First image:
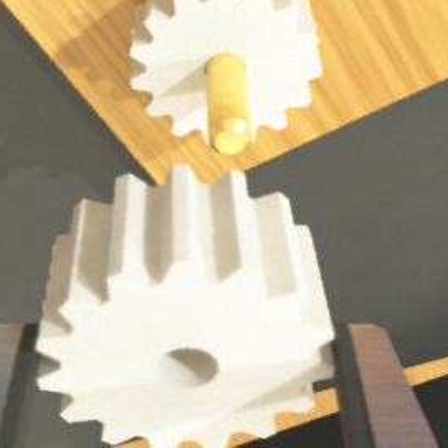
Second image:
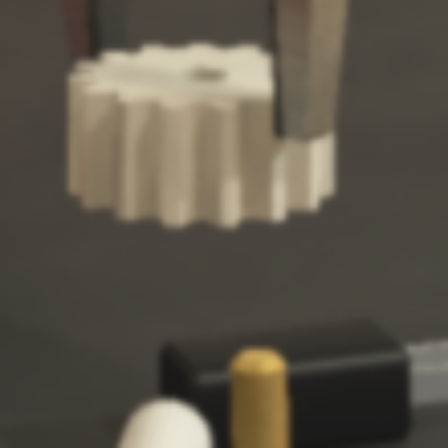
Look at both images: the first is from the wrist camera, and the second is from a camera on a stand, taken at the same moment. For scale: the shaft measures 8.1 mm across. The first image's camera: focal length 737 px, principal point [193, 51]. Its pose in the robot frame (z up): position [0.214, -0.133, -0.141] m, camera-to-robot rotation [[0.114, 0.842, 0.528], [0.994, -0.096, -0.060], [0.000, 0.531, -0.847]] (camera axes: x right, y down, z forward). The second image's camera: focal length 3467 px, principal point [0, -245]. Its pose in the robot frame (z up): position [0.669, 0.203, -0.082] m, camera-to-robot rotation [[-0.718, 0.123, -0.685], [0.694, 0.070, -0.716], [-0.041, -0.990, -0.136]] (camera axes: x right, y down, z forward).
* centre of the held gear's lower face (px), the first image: [183, 264]
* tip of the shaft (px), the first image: [230, 142]
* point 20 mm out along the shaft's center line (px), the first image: [235, 225]
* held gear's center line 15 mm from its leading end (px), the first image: [186, 350]
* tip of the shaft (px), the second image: [257, 355]
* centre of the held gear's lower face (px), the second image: [200, 189]
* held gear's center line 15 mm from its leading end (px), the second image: [200, 92]
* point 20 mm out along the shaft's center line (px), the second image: [253, 225]
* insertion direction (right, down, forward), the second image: [0.04, 0.99, 0.14]
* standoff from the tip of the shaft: 25 mm
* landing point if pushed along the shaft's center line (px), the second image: [205, 348]
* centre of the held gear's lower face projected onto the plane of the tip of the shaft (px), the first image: [185, 157]
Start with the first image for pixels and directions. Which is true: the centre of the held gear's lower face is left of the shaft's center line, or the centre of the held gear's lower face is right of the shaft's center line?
left
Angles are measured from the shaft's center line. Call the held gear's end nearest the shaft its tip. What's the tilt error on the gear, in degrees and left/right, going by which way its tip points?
1.9° left
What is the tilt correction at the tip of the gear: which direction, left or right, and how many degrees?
Right, 1.9°
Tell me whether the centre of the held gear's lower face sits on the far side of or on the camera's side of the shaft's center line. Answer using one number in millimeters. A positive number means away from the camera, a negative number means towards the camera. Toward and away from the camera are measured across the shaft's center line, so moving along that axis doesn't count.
3
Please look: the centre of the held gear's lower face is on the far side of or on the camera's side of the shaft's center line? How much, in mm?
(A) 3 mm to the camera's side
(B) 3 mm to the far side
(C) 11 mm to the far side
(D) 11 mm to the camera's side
B
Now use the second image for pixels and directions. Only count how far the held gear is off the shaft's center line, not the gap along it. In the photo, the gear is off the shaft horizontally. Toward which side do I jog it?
The right side
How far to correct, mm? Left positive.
-8 mm
